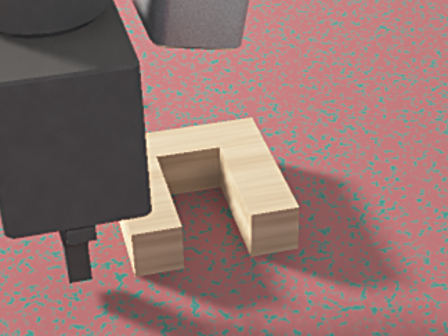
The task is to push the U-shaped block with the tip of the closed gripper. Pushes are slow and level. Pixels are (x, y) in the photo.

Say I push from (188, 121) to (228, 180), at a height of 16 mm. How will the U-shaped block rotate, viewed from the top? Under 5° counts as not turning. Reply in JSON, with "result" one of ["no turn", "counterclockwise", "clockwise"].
{"result": "clockwise"}
